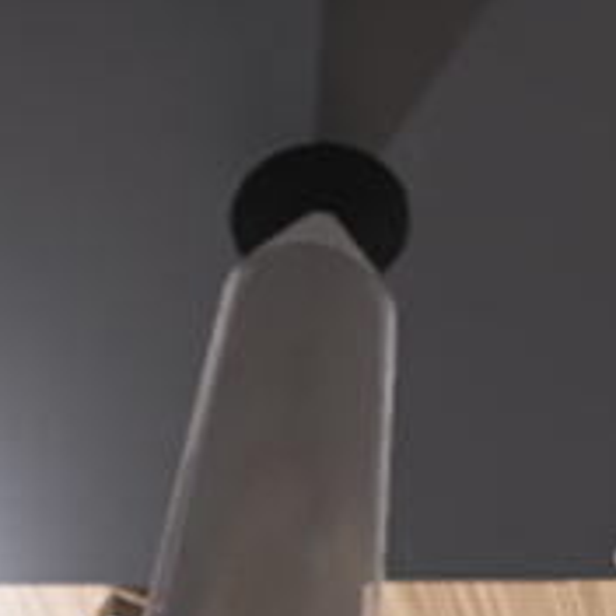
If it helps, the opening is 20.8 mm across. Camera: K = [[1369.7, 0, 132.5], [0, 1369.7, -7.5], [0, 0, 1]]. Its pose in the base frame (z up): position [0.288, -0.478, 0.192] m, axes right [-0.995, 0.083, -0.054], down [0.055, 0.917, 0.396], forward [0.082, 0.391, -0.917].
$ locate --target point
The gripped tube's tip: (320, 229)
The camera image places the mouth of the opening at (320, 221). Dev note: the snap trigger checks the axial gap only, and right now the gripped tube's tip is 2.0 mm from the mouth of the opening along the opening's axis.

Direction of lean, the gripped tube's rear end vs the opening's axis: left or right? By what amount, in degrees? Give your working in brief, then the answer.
Tip at (320, 229)
50 mm back along its center line: (270, 567)
If it were straight, that would be at (364, 575)
The difference has a component of 92.8 px left
At about 12.47 px/mm, that's 92.8 / 12.47 = 7.4 mm
Its rear end leans asin(7.4 / 50) = 9° that way, so its tip points right
Answer: 9 degrees left

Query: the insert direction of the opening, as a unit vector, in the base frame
[0.00, 0.00, -1.00]

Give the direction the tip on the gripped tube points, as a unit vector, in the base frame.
[-0.15, 0.01, -0.99]

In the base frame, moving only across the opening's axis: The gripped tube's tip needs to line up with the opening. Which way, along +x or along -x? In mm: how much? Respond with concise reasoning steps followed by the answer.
Move right ≈ 0.1 mm, along [-1.00, -0.08, 0.00]
Move farther from the camera ≈ 0.2 mm, along [-0.08, 1.00, 0.00]
x: 0.1 × -1.0 + 0.2 × -0.08 = -0.1 mm
Answer: 0.1 mm -x

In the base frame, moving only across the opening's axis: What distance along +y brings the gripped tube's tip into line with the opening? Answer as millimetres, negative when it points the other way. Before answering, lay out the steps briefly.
Move right ≈ 0.1 mm, along [-1.00, -0.08, 0.00]
Move farther from the camera ≈ 0.2 mm, along [-0.08, 1.00, 0.00]
y: 0.1 × -0.08 + 0.2 × 1.0 = 0.2 mm
Answer: +0.2
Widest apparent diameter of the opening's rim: 182 px
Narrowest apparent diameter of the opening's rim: 153 px
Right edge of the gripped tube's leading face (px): (339, 229)
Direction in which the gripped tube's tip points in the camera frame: [0.20, -0.39, 0.90]
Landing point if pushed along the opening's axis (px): (319, 219)
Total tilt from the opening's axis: 9 degrees
